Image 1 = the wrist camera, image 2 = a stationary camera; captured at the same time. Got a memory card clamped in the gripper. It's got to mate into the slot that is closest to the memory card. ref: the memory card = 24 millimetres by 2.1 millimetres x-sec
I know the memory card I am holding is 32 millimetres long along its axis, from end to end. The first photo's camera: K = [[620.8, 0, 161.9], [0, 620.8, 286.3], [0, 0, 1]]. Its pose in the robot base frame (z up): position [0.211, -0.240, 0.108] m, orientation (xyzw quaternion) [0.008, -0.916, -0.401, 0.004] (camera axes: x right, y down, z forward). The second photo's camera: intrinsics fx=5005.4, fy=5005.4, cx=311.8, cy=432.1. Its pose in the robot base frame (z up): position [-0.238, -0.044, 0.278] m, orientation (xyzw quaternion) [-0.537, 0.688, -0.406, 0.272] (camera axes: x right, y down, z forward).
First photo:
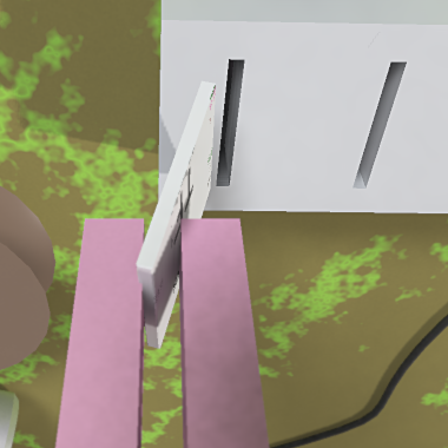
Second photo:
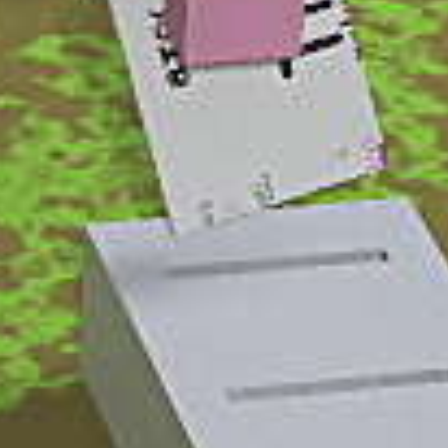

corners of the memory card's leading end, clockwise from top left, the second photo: (171, 233), (383, 162), (389, 167), (176, 238)
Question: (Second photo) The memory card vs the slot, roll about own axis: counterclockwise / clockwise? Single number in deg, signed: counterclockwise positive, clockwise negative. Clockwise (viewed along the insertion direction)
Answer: 1
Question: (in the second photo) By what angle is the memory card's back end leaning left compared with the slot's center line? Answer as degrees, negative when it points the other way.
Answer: 18
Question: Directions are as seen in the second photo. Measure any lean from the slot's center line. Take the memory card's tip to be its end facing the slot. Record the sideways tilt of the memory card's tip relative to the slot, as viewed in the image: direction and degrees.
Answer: Right, 18°
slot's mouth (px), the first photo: (229, 128)
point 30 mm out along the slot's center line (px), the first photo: (245, 253)
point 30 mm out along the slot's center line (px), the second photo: (293, 8)
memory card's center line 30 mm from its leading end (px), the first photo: (153, 299)
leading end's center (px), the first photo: (206, 139)
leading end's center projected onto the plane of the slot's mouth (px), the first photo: (205, 121)
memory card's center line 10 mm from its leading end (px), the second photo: (256, 111)
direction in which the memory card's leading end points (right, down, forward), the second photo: [0.25, 0.91, 0.33]
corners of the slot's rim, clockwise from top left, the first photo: (228, 59), (244, 59), (229, 186), (215, 186)
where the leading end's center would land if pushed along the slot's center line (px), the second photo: (277, 244)
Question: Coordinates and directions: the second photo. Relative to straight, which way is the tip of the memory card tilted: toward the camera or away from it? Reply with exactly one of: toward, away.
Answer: toward
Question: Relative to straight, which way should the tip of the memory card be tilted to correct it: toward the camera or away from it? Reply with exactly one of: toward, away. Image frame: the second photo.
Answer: away
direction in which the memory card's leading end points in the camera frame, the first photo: [0.28, -0.84, 0.46]
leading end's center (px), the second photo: (280, 200)
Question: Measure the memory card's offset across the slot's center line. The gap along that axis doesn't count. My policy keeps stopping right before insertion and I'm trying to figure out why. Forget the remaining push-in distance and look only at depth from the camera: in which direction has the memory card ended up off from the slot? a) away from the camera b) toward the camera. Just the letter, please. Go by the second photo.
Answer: a
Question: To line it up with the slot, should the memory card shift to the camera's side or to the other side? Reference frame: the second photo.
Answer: the camera's side
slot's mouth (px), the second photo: (276, 264)
